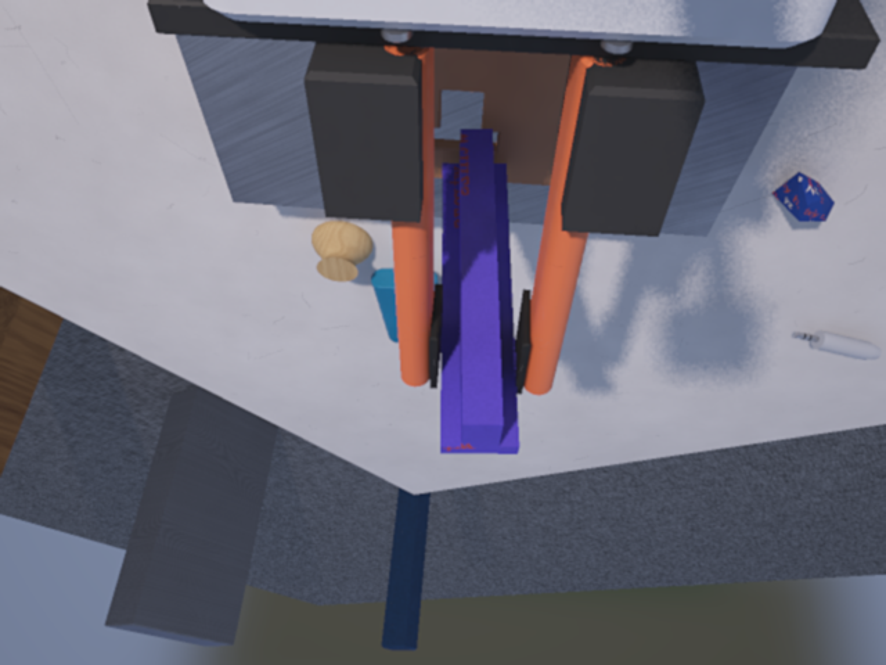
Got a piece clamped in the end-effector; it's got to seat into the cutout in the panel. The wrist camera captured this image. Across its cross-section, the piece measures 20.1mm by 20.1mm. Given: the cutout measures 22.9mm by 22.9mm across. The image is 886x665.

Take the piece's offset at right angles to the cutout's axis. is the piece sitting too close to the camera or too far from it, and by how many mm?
too far from the camera, 9 mm
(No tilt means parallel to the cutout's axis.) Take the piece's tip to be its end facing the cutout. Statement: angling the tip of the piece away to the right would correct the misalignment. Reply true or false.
true
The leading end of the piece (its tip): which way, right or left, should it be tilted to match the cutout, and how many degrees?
Right, 4°
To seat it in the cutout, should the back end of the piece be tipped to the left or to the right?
left
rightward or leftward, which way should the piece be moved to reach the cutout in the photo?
leftward
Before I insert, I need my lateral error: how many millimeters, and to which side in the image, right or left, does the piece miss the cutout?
5 mm, right
